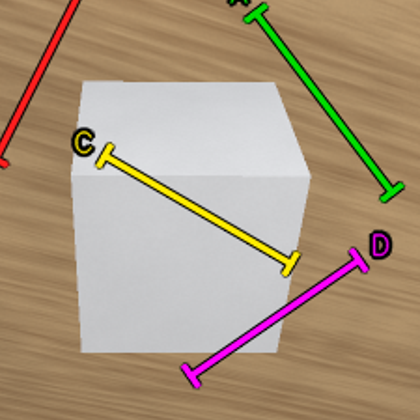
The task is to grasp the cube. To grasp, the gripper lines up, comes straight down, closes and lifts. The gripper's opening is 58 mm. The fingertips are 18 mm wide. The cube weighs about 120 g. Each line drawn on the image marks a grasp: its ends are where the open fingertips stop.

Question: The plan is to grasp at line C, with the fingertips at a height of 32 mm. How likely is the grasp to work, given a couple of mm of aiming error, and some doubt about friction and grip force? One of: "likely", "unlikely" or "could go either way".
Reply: unlikely
